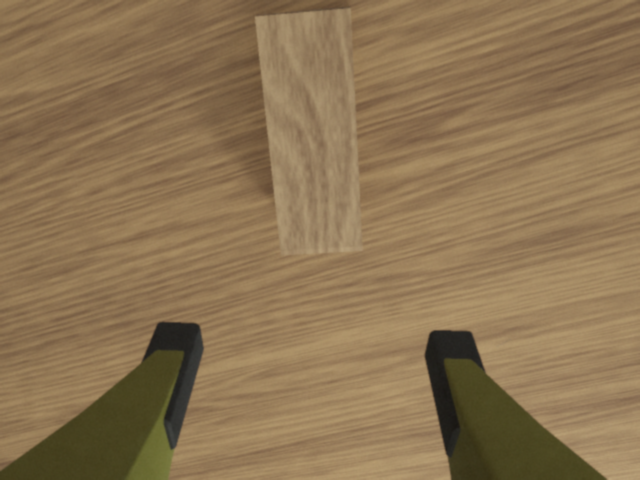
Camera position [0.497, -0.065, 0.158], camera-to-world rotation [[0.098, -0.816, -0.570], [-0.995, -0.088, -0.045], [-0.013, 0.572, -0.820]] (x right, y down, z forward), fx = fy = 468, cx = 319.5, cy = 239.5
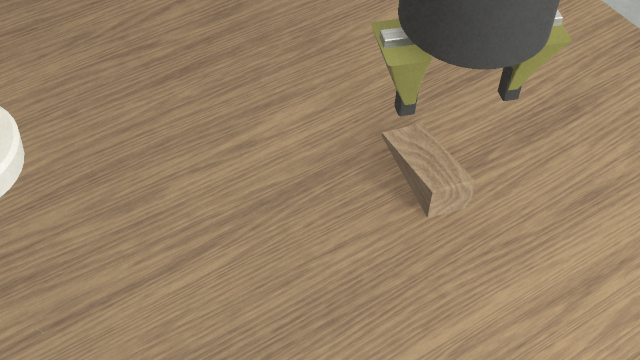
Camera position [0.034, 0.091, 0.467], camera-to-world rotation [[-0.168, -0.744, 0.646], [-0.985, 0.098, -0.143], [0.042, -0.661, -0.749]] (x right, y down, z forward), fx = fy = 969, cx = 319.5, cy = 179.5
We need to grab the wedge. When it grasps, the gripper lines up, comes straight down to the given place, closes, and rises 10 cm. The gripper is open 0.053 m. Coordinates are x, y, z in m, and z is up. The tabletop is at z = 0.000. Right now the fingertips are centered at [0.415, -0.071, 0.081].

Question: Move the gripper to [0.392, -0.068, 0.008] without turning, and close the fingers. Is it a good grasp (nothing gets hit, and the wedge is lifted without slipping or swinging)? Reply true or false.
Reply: false

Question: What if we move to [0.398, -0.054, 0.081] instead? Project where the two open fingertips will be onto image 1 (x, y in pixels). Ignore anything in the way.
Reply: [138, 378] and [345, 384]

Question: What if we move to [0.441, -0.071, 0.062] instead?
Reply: [215, 202] and [437, 209]
